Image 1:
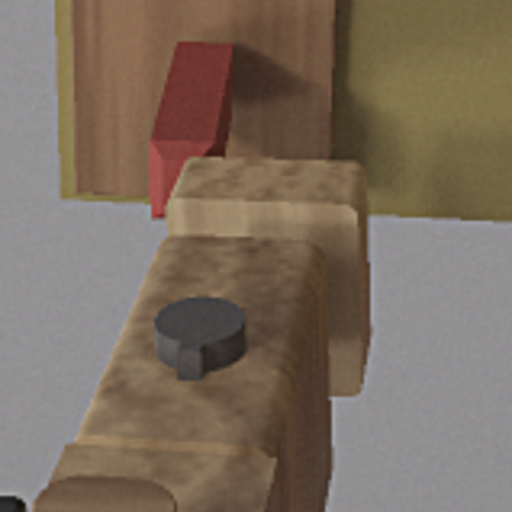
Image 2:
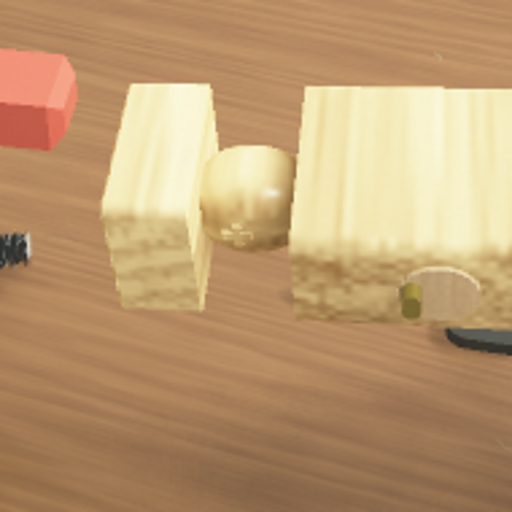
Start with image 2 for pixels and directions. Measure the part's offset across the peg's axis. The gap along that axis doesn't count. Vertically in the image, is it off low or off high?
Low
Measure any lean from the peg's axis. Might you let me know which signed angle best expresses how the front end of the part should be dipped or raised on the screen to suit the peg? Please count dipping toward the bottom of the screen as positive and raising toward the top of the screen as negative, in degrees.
-4°
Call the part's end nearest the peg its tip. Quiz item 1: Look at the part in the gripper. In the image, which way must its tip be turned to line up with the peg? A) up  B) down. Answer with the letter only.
A
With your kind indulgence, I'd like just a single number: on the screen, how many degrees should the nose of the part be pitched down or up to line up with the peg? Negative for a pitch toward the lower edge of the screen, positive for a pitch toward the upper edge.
+4°
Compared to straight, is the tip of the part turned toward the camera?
No
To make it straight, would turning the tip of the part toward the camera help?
Yes
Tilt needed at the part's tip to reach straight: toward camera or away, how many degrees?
Toward, 3°
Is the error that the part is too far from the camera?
Yes
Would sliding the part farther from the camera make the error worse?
Yes
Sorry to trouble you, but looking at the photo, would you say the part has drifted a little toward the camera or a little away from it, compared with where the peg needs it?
away
